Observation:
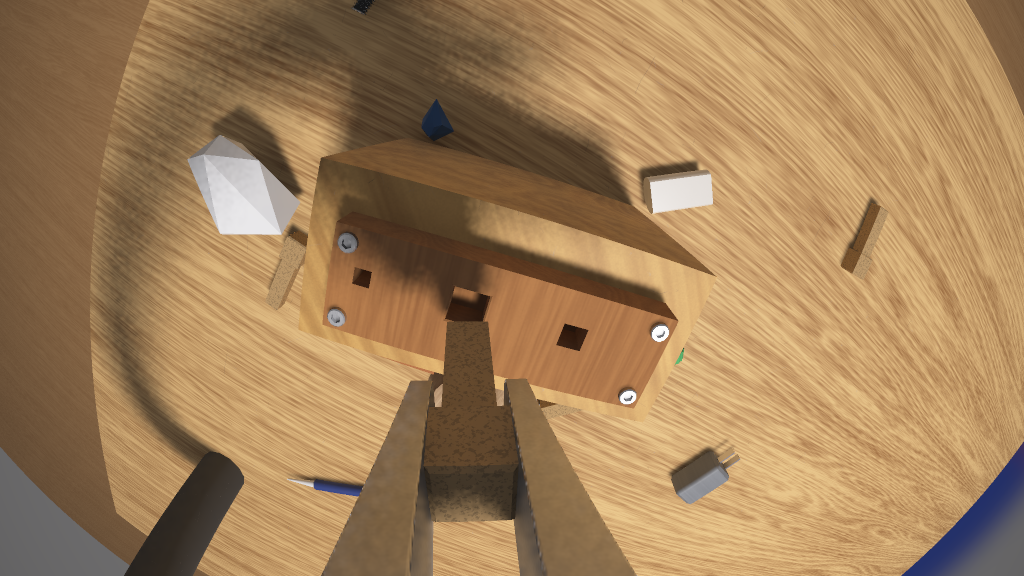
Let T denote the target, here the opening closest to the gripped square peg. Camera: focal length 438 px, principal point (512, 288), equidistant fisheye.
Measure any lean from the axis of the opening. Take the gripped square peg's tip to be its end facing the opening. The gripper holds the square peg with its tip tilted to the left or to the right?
The tip is tilted to the left.

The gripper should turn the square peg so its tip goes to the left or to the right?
So the tip goes to the right.

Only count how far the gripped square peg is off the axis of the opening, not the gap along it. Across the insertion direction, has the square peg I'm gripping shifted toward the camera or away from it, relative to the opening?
It has shifted away from the camera.

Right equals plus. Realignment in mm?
-2.3 mm

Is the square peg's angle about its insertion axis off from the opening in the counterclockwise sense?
Yes.
